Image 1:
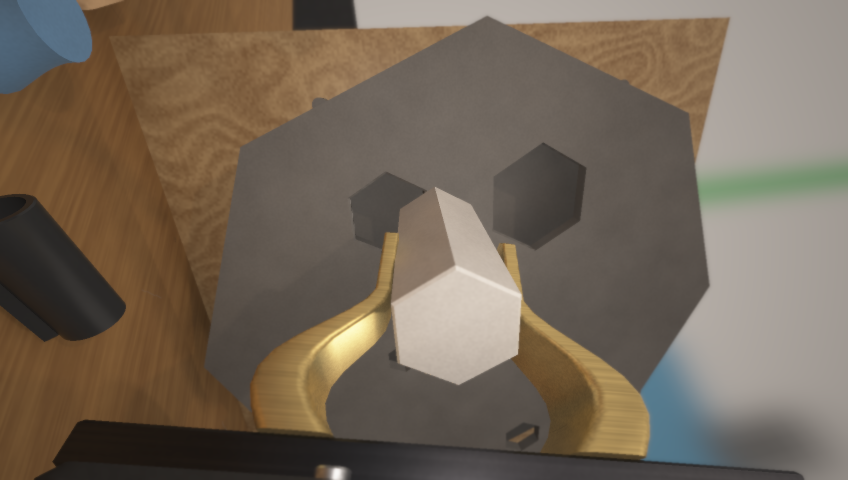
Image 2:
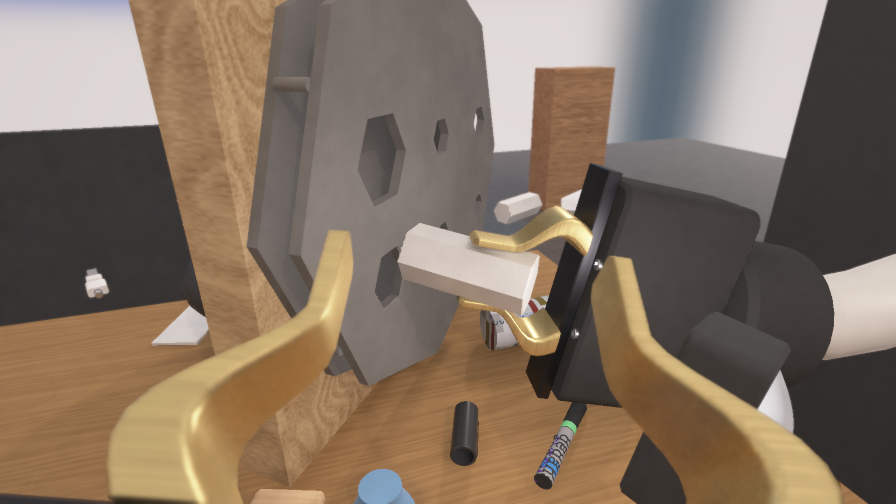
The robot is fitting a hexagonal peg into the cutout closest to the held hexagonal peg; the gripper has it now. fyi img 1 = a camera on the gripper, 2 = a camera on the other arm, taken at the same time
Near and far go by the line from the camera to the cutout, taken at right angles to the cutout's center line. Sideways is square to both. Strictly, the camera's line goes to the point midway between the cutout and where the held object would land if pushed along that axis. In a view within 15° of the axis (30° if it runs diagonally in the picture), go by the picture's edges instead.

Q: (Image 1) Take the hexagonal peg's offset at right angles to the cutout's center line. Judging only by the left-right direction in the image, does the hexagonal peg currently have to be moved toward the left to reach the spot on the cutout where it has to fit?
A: Yes
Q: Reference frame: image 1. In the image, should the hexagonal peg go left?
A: Yes
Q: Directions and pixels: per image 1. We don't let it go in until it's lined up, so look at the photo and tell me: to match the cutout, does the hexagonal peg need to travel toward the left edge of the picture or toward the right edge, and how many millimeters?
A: Toward the left edge, 14 mm
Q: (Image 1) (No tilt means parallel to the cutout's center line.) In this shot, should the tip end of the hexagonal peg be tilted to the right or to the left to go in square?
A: It should be tilted to the left.
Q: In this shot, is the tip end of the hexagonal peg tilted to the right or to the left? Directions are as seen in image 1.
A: It's tilted to the right.
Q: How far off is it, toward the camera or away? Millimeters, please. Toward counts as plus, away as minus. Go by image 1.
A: -7 mm
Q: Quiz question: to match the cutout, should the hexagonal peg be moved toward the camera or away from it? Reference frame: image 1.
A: Toward it
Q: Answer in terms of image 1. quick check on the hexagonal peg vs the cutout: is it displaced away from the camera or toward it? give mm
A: away from the camera, 7 mm
